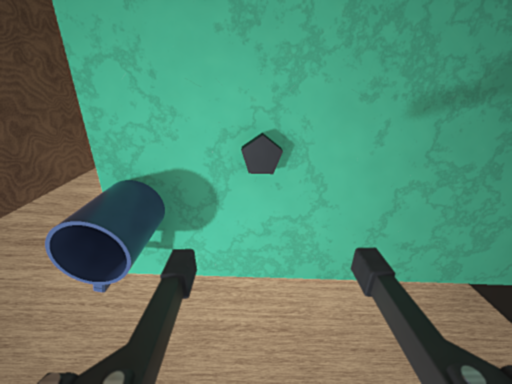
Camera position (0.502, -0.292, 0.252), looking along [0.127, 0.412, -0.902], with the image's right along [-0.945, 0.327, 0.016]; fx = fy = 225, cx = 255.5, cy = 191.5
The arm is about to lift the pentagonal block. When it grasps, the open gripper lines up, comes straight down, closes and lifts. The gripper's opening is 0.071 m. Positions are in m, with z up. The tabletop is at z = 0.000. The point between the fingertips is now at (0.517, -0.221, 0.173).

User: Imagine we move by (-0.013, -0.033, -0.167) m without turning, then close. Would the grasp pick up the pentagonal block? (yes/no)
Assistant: no

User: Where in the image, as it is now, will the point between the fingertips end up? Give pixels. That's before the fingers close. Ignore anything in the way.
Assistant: (262, 122)

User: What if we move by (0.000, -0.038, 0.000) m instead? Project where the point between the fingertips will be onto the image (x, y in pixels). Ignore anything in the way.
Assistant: (245, 187)

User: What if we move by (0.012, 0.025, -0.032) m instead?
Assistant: (263, 256)
